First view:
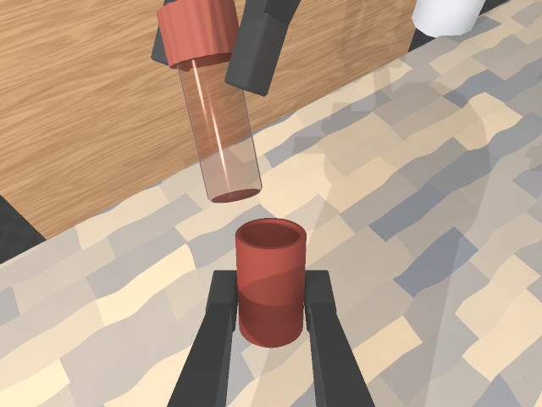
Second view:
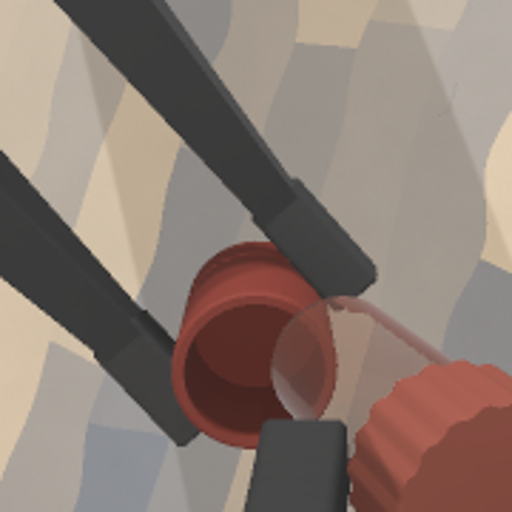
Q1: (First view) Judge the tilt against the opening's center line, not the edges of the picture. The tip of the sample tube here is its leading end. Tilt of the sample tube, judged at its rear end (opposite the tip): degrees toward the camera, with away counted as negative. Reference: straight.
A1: -10°
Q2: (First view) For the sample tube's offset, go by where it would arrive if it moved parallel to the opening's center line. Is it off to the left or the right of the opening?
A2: left
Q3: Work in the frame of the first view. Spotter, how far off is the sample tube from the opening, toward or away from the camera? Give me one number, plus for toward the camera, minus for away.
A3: -3 mm
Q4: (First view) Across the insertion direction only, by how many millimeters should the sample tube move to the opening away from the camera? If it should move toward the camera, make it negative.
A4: -3 mm
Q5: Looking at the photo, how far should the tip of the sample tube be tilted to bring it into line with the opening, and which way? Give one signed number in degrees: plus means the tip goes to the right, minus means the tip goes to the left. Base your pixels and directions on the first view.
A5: -10°
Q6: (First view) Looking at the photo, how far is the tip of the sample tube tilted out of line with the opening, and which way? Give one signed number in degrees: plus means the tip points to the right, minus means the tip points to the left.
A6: 10°
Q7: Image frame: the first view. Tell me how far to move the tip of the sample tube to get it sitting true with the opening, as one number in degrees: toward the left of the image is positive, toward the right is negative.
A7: 10°
